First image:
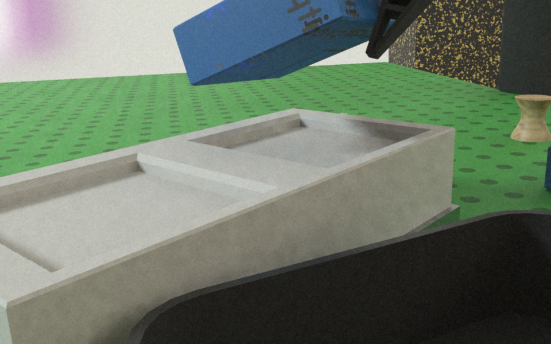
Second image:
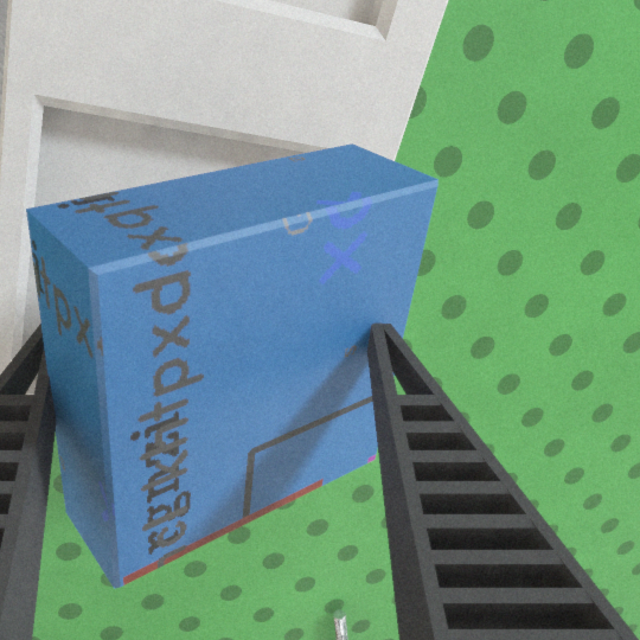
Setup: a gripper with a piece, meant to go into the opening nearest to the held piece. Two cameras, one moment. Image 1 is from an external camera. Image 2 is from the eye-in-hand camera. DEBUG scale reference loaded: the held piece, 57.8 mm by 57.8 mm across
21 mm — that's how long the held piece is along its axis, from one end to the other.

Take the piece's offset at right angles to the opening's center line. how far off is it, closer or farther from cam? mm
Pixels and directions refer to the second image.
closer, 2.1 mm
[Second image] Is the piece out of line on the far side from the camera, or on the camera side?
On the camera side, 2.1 mm.
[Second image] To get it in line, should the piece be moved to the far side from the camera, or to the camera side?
To the far side from the camera, 2.1 mm.
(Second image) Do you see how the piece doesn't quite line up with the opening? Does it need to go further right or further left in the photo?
It needs to go further left.
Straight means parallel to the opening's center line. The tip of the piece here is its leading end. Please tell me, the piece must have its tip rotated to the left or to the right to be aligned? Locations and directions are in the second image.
To the right.
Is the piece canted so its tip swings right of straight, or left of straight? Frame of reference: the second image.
Left
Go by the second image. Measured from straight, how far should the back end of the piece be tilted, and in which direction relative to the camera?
12°, toward the camera
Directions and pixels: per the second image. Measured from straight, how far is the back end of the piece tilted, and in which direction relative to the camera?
12°, away from the camera
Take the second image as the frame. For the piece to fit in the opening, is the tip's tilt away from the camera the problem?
No
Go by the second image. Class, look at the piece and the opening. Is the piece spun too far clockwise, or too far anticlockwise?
anticlockwise
